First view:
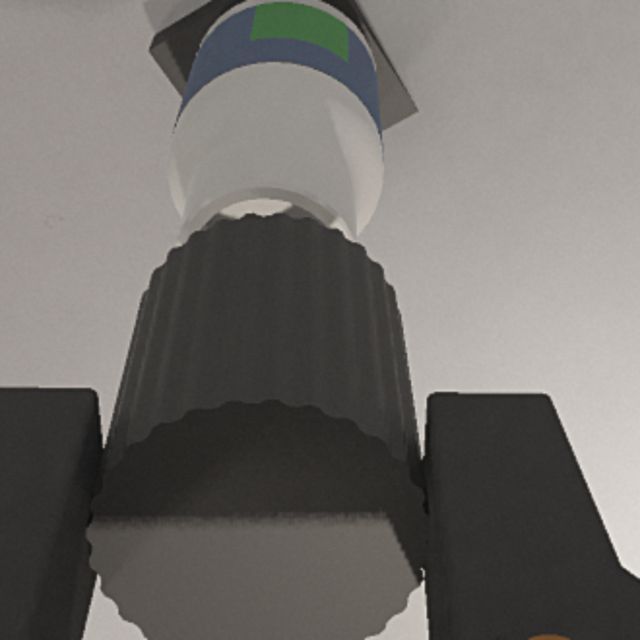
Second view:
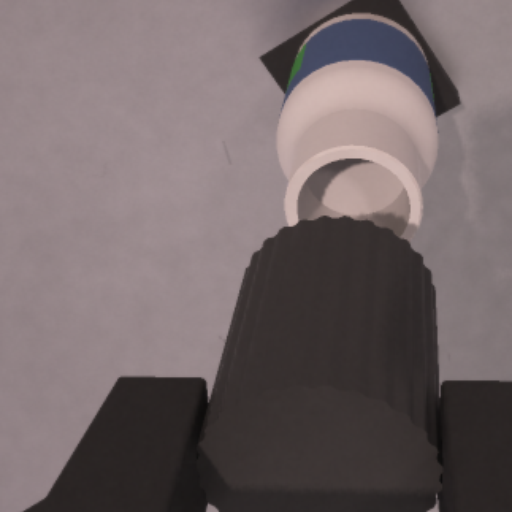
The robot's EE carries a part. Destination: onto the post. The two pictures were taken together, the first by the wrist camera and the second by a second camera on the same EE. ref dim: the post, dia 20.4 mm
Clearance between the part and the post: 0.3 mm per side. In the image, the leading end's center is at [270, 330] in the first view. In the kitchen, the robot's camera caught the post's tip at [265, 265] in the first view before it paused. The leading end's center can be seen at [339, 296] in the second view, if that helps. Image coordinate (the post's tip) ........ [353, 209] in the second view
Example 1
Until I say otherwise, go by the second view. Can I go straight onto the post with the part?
No. Swing the part's tail end 3° to the near side, pivoting on its leading end. Move the part 1.2 mm right and 3.4 mm to the near side. Then guide it straight on.
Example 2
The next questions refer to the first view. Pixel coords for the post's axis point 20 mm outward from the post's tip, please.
[254, 374]
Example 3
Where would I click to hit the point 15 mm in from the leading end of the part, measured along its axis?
[265, 423]
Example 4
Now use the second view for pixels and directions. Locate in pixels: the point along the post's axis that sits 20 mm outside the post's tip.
[349, 286]
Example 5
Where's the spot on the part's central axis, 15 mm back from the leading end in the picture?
[330, 376]
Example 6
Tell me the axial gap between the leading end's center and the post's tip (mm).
17.5
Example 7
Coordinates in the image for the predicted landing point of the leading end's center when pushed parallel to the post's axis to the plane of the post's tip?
[344, 229]
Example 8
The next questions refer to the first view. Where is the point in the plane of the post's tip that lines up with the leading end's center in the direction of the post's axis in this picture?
[278, 239]
